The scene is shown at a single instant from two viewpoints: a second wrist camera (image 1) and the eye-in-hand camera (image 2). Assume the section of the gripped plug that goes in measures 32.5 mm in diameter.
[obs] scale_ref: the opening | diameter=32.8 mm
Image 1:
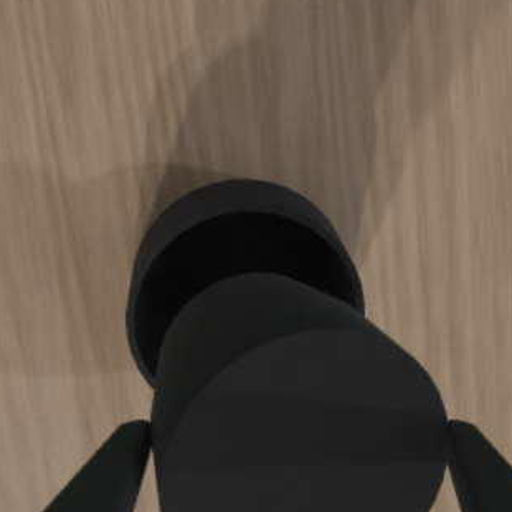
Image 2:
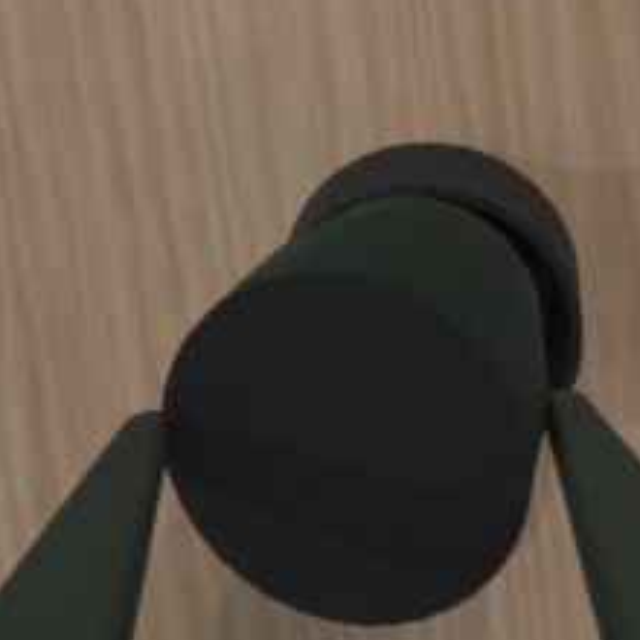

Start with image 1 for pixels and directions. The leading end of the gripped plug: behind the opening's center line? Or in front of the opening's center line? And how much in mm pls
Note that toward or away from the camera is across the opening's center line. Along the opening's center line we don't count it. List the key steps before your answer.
Image 1: leading end at (250, 359), opening at (247, 318)
Image 2: leading end at (418, 312), opening at (422, 336)
Let g be the gap along the axis, d the offset away from image 1's camera, and s the offset to the right in image 1
s ≈ -0.6 mm
In image 1 it looks 5.9 mm out along the axis: 0.41 g + 0.91 d + 0.01 s = 5.9
In image 2 it looks -2.4 mm out along the axis: 0.46 g - 0.85 d + 0.25 s = -2.4
Solving: g = 3.9 mm, d = 4.7 mm
So: Behind, 4.7 mm
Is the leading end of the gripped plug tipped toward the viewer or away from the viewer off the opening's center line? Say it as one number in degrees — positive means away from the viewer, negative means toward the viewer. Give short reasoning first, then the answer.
Leading end at (250, 359)
20 mm back along its center line: (290, 433)
If it were straight, that would be at (261, 435)
The difference has a component of 4.4 px away from the viewer
At about 7.39 px/mm, that's 4.4 / 7.39 = 0.6 mm
Its tail end leans asin(0.6 / 20) = 2° that way, so its leading end points toward the viewer
So: -2
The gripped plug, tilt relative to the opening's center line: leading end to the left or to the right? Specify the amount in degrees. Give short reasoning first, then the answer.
Leading end at (250, 359)
20 mm back along its center line: (290, 433)
If it were straight, that would be at (261, 435)
The difference has a component of 28.8 px to the right
At about 8.27 px/mm, that's 28.8 / 8.27 = 3.5 mm
Its tail end leans asin(3.5 / 20) = 10° that way, so its leading end points to the left
So: Left, 10°
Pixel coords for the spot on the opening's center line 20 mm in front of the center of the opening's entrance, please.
(258, 384)
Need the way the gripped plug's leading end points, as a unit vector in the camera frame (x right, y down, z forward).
[-0.30, -0.21, 0.93]
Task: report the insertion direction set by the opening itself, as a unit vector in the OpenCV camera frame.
[-0.13, -0.22, 0.97]
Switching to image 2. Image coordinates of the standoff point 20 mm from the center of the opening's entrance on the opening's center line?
(408, 434)
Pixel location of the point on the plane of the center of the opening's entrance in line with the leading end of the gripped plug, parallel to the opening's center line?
(421, 296)
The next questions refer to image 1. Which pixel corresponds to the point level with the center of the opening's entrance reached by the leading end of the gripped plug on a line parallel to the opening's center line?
(248, 348)
